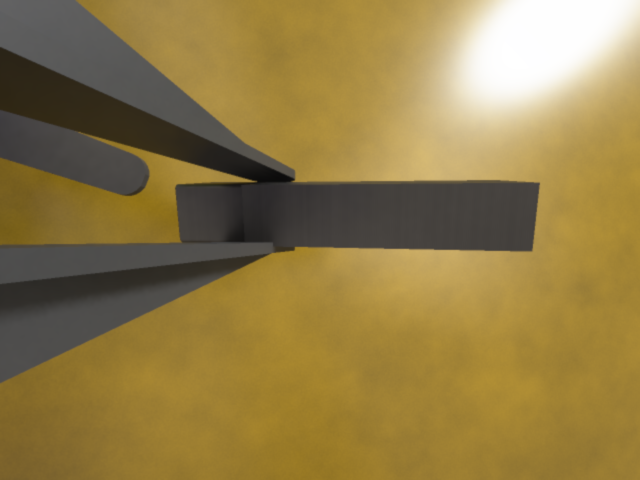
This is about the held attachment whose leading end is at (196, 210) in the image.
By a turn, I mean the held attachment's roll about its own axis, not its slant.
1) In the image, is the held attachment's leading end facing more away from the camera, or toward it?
Away
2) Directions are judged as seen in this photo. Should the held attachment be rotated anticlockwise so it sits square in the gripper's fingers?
No
